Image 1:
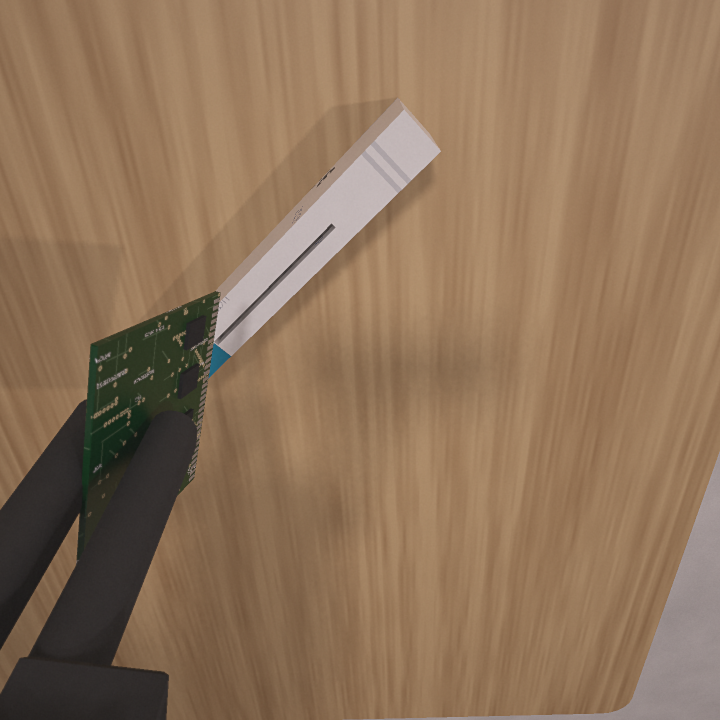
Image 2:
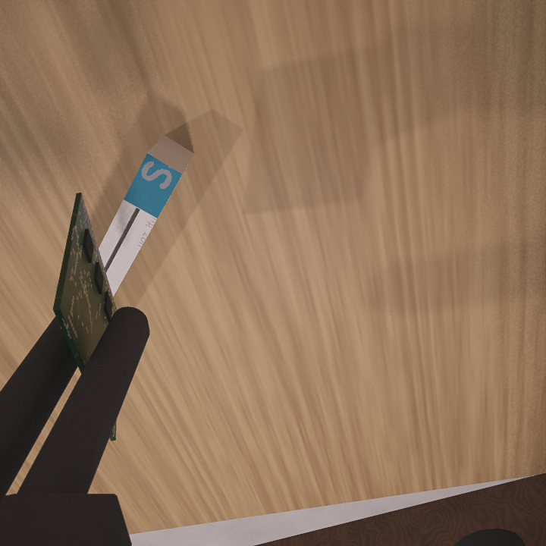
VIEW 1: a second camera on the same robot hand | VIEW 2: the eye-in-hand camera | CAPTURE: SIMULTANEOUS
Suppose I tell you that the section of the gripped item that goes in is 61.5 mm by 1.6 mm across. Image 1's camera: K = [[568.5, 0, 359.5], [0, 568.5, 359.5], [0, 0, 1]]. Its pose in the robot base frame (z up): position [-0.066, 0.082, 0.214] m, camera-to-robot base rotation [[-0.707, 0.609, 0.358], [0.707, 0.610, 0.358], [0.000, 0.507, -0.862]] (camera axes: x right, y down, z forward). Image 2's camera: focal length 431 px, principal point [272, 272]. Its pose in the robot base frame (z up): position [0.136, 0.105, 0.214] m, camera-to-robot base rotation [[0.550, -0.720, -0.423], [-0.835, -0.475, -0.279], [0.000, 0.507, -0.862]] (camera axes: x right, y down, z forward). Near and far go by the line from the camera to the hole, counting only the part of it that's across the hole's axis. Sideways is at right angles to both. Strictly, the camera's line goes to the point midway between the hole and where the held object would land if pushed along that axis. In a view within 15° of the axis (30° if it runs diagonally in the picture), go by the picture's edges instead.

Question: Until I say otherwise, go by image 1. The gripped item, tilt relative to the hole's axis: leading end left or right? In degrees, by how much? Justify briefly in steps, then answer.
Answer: Leading end at [204, 390]
50 mm back along its center line: [100, 469]
If it were straight, that would be at [151, 513]
The difference has a component of 63.1 px left
At about 4.74 px/mm, that's 63.1 / 4.74 = 13.3 mm
Its back end leans asin(13.3 / 50) = 15° that way, so its leading end points right
Answer: Right, 15 degrees
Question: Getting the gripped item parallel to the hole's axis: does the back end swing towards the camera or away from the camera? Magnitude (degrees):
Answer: Away, 7 degrees
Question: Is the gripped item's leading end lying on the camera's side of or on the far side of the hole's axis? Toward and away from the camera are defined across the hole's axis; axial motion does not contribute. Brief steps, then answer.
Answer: Image 1: leading end at [204, 390], hole at [271, 287]
Image 2: leading end at [101, 264], hole at [111, 259]
Let g be the gap along the axis, d the offset away from image 1's camera, and s the offset to the right in image 1
s ≈ -8.0 mm
In image 1 it looks 35.4 mm out along the axis: 0.42 g + 0.91 d + 0.04 s = 35.4
In image 2 it looks 3.6 mm out along the axis: 0.57 g - 0.74 d + 0.35 s = 3.6
Solving: g = 38.9 mm, d = 21.3 mm
Answer: Far side
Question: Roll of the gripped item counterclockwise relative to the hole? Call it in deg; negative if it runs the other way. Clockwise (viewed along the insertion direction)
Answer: 33
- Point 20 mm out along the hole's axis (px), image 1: [263, 313]
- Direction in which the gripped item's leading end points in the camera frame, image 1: [0.19, -0.30, 0.94]
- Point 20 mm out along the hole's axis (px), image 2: [96, 280]
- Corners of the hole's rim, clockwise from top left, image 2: [135, 208], [139, 210], [89, 303], [86, 301]
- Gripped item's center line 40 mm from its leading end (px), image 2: [93, 344]
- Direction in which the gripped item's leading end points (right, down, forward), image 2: [-0.23, -0.64, 0.74]
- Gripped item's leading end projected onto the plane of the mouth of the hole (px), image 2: [130, 222]
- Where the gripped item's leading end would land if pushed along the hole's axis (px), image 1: [230, 329]
